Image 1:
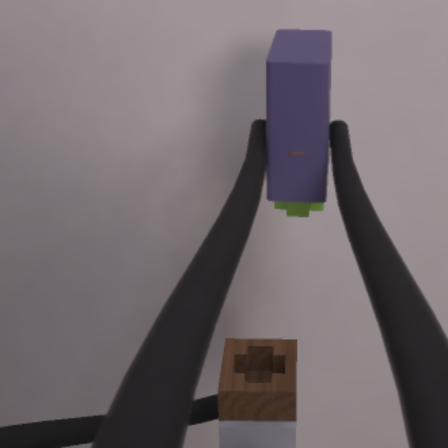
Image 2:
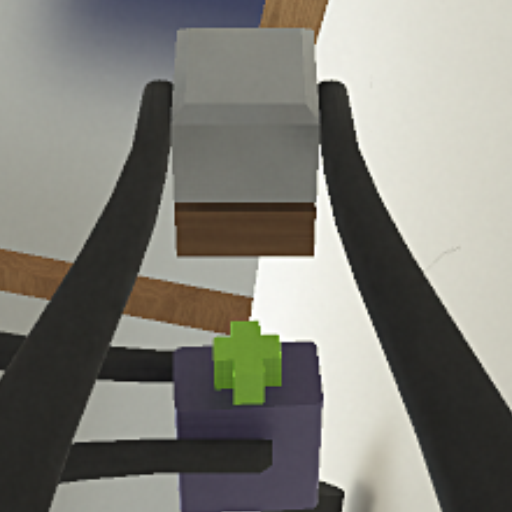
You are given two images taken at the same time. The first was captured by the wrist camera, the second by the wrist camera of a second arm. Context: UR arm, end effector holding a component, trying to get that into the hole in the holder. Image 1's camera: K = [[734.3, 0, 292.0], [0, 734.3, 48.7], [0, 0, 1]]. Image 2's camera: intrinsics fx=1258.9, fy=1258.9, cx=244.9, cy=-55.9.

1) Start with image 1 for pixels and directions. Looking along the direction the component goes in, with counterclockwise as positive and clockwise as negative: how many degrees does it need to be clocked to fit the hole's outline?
3°

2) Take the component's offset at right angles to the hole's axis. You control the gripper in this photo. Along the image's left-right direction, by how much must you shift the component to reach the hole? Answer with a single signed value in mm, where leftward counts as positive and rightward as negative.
+8.8 mm

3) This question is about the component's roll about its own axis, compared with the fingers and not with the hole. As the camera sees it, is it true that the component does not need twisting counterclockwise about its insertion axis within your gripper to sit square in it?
No

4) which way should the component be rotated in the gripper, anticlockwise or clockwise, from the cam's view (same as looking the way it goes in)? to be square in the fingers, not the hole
anticlockwise
